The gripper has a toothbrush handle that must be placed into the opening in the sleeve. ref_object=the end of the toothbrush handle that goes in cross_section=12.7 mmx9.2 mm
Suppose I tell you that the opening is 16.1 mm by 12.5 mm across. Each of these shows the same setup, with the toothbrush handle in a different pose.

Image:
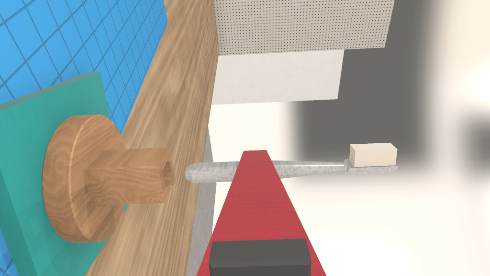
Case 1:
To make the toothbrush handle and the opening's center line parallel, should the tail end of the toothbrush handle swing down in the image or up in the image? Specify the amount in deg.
0.0°
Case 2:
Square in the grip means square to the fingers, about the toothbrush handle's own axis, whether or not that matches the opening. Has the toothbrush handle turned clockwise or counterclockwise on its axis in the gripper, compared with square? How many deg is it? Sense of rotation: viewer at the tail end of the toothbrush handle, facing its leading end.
0.0°
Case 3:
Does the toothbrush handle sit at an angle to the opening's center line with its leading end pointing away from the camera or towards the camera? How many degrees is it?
0.0°
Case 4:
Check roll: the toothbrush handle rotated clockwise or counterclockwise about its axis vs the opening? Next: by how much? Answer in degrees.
0.0°
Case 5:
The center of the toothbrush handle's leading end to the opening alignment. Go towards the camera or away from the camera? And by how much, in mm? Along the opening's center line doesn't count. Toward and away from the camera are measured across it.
0.0 mm

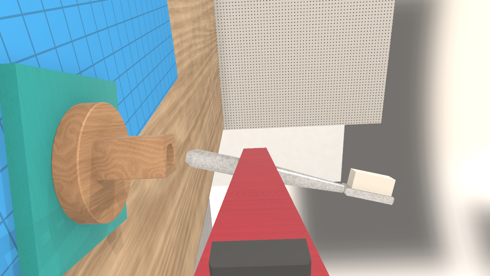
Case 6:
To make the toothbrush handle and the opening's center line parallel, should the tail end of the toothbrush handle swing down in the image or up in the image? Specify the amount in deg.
Up, 14.0°
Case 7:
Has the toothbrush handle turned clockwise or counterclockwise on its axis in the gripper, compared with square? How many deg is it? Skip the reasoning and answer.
Clockwise, 14.2°
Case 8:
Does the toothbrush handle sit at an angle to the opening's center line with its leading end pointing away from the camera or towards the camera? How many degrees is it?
Towards, 1.9°
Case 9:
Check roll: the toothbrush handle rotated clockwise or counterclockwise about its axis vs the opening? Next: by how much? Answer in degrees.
Counterclockwise, 1.6°
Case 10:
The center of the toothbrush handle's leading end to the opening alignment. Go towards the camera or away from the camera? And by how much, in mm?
Away, 9.6 mm

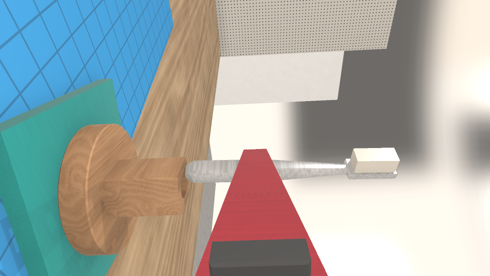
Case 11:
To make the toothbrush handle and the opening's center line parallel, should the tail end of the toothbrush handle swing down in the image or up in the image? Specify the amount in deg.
Up, 1.4°
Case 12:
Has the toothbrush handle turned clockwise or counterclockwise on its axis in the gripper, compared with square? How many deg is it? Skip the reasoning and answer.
Counterclockwise, 23.3°
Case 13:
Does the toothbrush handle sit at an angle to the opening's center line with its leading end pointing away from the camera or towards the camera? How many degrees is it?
Towards, 0.7°
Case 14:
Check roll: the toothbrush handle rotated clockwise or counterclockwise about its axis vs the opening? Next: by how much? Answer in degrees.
Counterclockwise, 23.3°

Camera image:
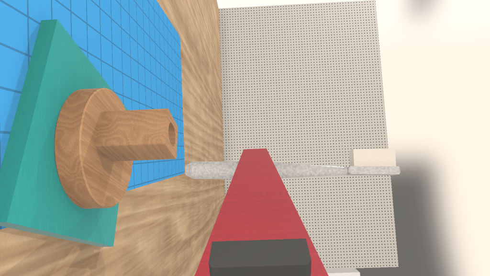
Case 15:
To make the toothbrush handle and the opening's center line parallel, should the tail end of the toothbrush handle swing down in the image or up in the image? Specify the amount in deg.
Up, 2.3°
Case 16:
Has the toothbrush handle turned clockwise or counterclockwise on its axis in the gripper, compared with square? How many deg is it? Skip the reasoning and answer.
Clockwise, 30.6°
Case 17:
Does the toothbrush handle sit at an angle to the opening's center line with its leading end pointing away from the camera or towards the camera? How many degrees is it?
Away, 2.0°
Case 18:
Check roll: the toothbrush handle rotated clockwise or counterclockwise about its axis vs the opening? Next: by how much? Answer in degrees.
Counterclockwise, 13.5°

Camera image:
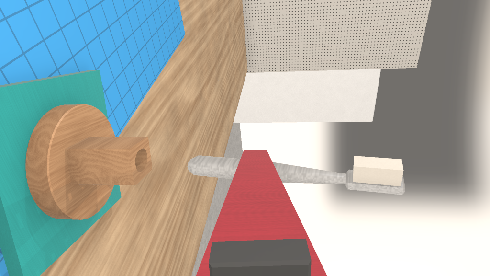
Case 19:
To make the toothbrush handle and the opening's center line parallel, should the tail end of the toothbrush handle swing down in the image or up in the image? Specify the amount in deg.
Up, 4.3°
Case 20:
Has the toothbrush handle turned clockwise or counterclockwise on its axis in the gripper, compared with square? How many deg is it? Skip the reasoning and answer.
Counterclockwise, 9.4°
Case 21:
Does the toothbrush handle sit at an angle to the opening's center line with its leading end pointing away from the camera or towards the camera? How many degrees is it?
Away, 9.5°
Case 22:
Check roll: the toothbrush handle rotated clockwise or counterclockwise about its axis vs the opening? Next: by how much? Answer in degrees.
Counterclockwise, 13.3°
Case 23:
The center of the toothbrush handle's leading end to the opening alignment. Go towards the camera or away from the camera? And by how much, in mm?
Away, 0.1 mm

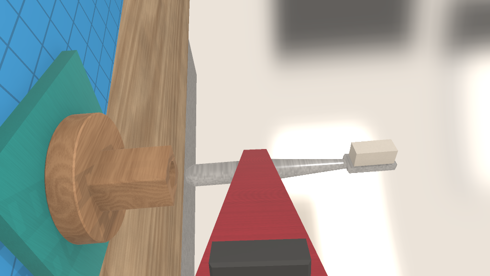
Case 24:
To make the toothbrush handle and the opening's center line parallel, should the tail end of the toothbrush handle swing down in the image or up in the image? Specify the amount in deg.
Up, 0.1°
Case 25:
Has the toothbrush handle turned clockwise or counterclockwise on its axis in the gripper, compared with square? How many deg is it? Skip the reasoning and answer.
Counterclockwise, 19.7°
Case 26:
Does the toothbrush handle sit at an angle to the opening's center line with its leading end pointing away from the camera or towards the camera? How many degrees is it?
Away, 0.2°
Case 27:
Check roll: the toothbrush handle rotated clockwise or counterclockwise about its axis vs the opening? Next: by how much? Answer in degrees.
0.0°

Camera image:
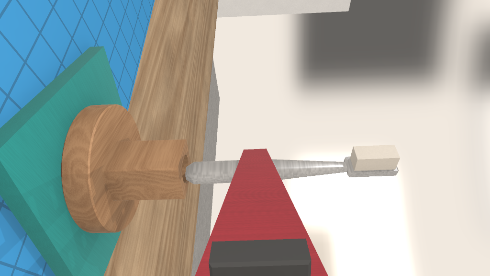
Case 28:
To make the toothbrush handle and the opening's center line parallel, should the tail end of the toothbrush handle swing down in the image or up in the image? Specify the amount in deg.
Down, 0.8°
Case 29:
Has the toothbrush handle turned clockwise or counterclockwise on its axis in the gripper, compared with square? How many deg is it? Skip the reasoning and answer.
Counterclockwise, 24.5°
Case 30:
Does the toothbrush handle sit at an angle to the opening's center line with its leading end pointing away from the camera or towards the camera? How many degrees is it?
Towards, 1.0°
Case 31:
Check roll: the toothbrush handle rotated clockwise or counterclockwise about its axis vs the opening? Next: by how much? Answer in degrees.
Counterclockwise, 9.4°

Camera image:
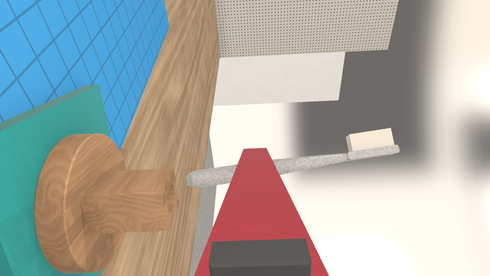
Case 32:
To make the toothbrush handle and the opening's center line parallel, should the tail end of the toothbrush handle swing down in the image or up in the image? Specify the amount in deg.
Down, 6.0°
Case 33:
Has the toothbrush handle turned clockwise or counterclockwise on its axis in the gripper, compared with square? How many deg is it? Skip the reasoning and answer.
Clockwise, 30.3°
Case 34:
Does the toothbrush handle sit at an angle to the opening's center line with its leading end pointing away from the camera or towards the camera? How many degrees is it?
Away, 3.6°
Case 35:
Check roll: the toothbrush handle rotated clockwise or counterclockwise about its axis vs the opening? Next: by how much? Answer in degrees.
Clockwise, 30.3°
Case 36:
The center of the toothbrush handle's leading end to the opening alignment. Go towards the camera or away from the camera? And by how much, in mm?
Towards, 14.1 mm
